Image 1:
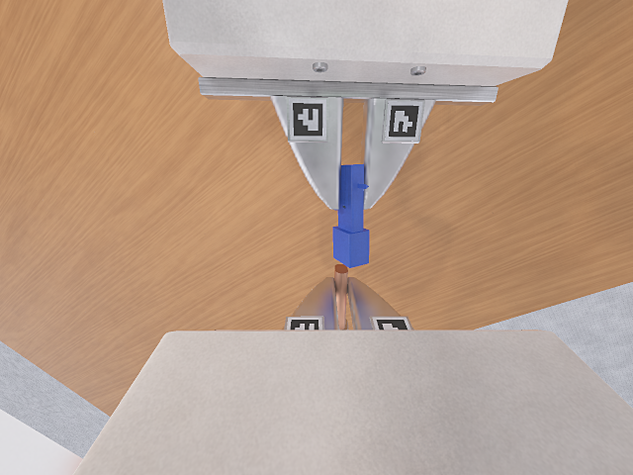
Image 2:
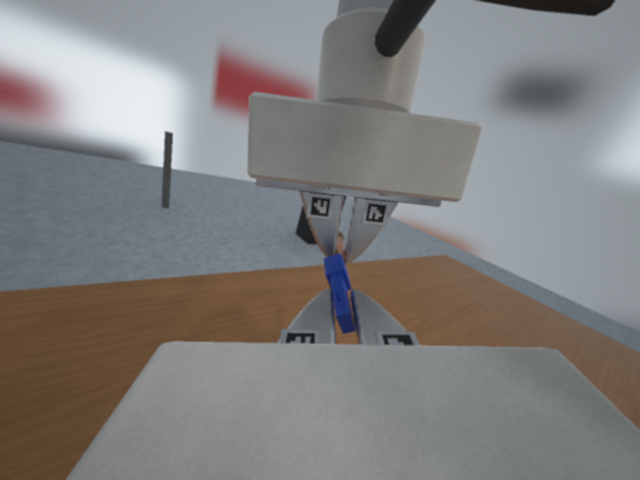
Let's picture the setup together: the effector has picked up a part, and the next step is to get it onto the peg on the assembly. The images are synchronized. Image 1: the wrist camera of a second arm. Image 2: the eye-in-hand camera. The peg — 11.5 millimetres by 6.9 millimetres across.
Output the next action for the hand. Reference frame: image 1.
Swing the part's rear end 3° to the right, pivoting on its leading end. Roll it 25° clockwise, as seen from its rear end. Shift the part 5 mm to the left and 2 mm further from the camera. Then push it straight on.
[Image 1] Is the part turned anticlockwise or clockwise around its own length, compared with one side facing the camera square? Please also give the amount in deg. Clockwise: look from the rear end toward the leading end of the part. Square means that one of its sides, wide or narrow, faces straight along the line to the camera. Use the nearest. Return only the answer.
anticlockwise, 33°
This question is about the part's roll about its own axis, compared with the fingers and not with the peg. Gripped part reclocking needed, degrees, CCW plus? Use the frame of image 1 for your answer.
-20°
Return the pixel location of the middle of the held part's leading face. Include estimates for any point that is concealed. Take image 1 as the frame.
(350, 260)
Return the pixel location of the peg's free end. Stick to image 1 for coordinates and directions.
(341, 268)
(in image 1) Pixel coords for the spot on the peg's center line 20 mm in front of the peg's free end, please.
(342, 233)
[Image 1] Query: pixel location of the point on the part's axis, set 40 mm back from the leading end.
(349, 182)
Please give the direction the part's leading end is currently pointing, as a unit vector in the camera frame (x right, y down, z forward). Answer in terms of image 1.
[0.05, 0.95, 0.29]
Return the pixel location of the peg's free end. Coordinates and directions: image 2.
(340, 264)
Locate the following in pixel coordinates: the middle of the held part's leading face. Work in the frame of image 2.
(335, 265)
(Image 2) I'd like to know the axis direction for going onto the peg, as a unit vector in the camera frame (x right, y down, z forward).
[0.00, -0.46, 0.89]
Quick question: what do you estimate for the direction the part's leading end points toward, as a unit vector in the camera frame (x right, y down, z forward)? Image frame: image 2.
[-0.05, -0.50, 0.87]
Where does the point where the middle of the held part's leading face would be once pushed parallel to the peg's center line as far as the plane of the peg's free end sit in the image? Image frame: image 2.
(335, 260)
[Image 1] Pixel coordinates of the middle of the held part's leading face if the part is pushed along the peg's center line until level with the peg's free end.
(350, 270)
